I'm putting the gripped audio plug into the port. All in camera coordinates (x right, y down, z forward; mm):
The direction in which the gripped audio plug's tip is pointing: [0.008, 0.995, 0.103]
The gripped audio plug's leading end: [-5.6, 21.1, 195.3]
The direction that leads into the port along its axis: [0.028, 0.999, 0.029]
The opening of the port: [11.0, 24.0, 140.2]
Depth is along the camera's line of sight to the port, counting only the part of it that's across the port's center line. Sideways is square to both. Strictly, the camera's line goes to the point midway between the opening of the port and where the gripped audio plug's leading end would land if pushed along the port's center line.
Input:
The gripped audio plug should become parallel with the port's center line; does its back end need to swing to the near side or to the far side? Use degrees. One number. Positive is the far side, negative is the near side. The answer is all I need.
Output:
4

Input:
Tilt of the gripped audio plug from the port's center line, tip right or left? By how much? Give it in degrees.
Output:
left, 1°

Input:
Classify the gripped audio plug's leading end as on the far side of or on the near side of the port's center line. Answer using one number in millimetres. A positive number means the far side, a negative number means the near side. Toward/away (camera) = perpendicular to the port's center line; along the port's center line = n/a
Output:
55.0

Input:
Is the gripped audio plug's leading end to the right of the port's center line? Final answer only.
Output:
no
